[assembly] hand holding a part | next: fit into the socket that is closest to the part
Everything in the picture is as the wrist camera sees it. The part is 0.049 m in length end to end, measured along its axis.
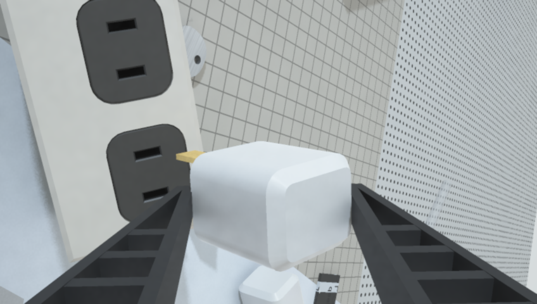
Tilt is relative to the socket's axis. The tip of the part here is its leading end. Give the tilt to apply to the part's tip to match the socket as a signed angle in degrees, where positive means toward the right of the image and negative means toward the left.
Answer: +22.1°
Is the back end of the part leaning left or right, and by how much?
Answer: Right, 22.1°
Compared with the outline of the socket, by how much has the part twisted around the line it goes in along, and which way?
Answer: Clockwise, 7.1°.
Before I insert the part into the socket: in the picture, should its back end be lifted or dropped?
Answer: Dropped
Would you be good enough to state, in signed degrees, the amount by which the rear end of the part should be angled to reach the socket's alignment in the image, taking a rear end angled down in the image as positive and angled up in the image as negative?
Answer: +3.1°
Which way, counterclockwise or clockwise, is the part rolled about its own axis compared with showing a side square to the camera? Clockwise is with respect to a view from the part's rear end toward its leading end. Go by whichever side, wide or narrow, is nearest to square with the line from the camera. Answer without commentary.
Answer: counterclockwise
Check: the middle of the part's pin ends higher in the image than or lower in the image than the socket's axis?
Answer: higher
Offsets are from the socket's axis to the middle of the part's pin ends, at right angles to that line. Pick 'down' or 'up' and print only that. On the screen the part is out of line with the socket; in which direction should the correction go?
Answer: down
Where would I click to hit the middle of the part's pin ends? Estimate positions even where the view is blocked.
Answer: (186, 176)
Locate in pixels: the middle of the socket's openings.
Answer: (152, 174)
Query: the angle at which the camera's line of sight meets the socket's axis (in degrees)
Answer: 18.8 deg
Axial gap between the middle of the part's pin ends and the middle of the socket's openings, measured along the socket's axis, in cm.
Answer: 1.00 cm
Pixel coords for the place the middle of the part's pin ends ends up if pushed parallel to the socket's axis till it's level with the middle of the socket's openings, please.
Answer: (178, 167)
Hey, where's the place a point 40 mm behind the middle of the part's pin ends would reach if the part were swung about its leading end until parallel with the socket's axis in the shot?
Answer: (231, 227)
